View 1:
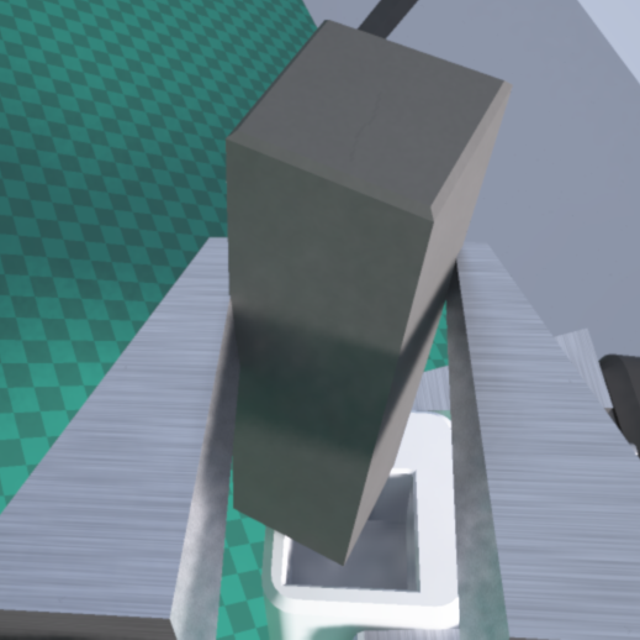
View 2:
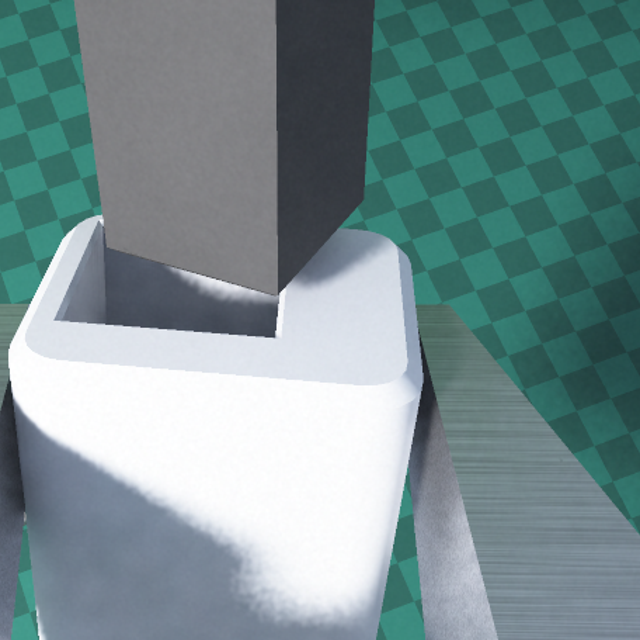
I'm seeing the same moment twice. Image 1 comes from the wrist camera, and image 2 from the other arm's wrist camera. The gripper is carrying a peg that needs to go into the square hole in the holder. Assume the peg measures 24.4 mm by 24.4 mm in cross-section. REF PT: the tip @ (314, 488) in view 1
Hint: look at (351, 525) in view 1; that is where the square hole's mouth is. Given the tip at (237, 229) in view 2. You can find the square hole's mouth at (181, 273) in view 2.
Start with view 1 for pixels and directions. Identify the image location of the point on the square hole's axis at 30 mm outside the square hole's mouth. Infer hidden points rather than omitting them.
(355, 446)

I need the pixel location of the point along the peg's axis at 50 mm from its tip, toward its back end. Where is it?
(336, 354)

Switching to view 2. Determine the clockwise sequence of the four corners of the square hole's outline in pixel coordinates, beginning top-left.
(102, 221), (286, 234), (275, 334), (60, 317)

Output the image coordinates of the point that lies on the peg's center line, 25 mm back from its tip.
(230, 39)

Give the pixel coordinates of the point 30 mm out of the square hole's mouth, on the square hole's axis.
(183, 31)

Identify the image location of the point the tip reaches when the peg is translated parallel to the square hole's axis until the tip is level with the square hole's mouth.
(236, 248)

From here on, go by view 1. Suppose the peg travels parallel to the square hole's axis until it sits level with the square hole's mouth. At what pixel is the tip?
(315, 494)

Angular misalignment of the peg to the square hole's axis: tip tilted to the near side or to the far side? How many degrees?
Far side, 4°

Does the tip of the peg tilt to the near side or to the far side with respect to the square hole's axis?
Far side

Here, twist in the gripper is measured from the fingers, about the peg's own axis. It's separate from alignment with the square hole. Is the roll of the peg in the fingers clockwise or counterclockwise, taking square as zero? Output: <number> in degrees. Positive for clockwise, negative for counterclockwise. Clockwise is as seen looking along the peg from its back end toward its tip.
24

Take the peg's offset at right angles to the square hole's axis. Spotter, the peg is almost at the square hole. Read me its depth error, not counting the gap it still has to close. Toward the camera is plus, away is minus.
-6.5 mm

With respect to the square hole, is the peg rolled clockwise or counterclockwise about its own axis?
Clockwise

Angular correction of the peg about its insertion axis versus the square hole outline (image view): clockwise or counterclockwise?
counterclockwise

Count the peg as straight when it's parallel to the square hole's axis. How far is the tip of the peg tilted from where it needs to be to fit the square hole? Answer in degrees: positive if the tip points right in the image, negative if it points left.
-4°
